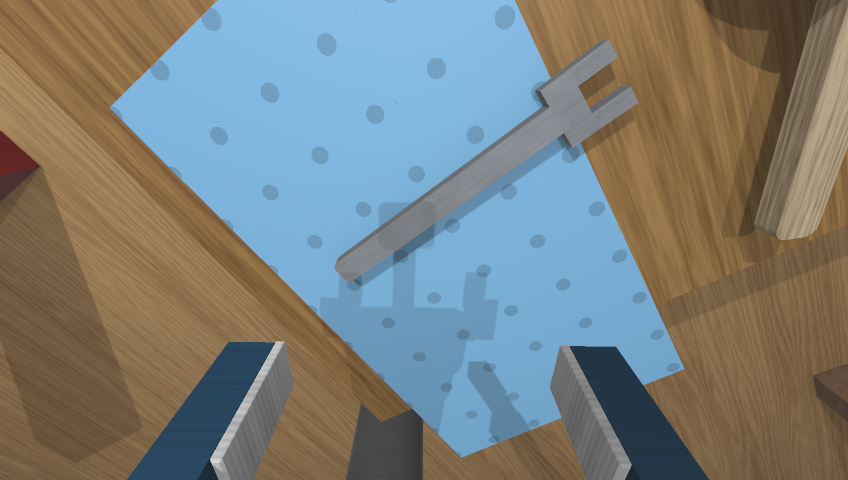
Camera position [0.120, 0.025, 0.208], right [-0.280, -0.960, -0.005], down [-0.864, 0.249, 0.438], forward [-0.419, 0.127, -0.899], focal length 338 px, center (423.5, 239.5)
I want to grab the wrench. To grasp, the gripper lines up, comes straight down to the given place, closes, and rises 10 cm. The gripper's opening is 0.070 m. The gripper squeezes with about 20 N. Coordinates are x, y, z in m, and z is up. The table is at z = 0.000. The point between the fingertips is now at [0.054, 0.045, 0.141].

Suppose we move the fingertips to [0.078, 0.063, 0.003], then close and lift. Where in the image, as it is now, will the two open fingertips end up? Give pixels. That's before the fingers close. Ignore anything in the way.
[326, 167] and [441, 168]

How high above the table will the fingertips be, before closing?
0.003 m

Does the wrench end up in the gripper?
No

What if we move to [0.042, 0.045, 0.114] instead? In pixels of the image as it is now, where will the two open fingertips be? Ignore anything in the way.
[332, 327] and [531, 329]
